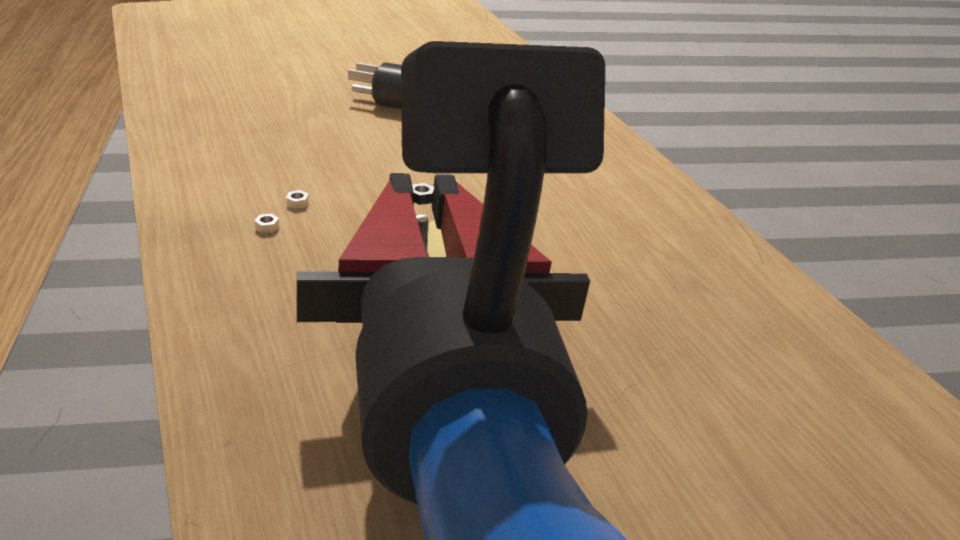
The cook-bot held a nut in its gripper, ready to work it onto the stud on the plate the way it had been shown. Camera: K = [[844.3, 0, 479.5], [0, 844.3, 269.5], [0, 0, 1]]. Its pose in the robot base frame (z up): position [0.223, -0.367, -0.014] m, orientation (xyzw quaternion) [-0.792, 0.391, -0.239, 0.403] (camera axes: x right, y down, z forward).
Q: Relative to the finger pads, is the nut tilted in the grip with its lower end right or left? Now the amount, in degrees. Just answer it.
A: 2° right
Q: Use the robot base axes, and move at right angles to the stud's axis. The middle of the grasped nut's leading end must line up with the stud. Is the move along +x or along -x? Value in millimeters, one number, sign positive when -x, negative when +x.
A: 2
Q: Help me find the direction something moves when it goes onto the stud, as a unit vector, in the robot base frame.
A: [0.00, 0.00, -1.00]
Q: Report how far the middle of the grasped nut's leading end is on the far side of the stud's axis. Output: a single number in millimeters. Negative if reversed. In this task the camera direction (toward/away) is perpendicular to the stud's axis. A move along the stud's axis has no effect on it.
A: 2
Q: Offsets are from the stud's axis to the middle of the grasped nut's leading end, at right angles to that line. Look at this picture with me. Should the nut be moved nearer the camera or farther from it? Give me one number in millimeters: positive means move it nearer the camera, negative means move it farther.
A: +2 mm
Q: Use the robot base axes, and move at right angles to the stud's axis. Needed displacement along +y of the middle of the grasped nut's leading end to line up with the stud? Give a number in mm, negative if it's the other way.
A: -2
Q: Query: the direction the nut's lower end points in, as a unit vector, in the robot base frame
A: [-0.03, 0.00, -1.00]
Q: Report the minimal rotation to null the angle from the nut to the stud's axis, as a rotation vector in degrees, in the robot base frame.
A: [0, -2, 0]
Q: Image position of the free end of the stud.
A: (421, 218)
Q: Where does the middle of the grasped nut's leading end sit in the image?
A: (421, 199)
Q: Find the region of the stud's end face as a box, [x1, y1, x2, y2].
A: [415, 214, 428, 221]
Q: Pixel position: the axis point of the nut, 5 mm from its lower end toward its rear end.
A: (422, 189)
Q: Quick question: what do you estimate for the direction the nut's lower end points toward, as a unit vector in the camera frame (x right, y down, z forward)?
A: [-0.08, 0.84, 0.54]
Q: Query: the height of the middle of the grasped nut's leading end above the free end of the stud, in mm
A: 8
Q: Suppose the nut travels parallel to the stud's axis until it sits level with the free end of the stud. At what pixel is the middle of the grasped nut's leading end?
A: (421, 215)
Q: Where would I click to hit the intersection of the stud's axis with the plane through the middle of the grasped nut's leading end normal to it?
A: (422, 202)
